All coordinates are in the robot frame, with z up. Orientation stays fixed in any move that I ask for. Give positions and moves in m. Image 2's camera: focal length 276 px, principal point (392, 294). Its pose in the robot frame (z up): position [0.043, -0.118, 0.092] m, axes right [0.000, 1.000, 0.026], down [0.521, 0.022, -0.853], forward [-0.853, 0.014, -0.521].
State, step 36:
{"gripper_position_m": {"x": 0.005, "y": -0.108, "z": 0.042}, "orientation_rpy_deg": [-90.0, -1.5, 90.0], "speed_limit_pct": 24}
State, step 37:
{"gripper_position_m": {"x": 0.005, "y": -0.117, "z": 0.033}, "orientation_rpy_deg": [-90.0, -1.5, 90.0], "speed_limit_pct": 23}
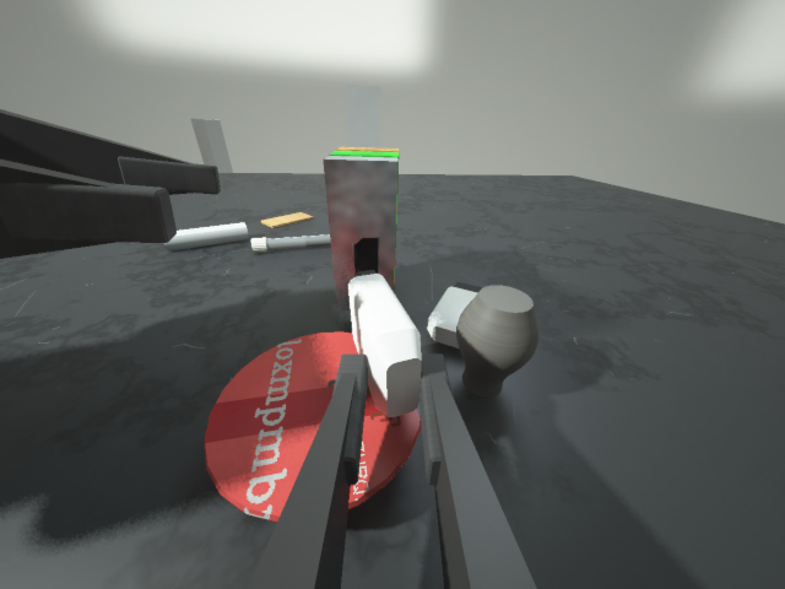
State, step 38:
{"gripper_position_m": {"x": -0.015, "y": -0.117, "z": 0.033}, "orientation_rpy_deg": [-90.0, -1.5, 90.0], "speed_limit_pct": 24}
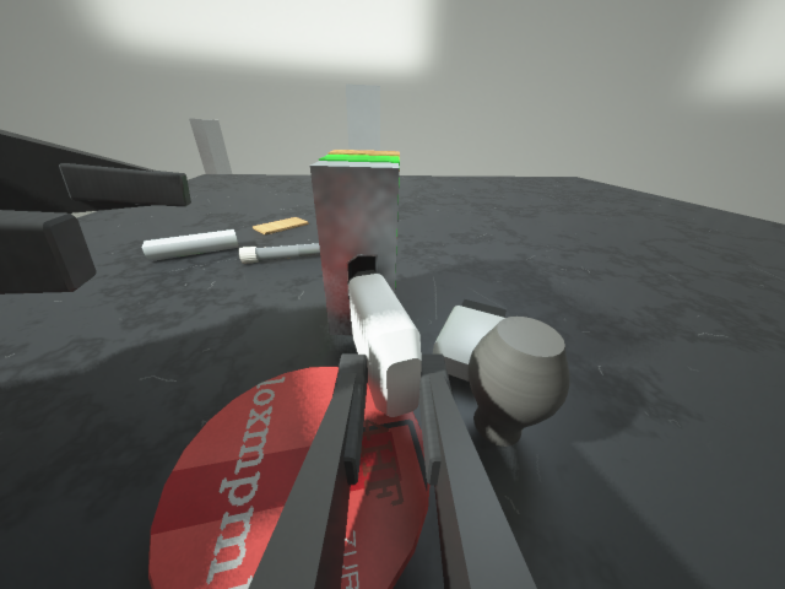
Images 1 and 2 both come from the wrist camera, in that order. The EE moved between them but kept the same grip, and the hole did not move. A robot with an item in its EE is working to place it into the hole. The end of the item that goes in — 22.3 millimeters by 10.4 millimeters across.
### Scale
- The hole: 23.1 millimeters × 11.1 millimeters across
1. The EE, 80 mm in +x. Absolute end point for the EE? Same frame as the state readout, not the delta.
{"x": 0.065, "y": -0.117, "z": 0.033}

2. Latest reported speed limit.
24%
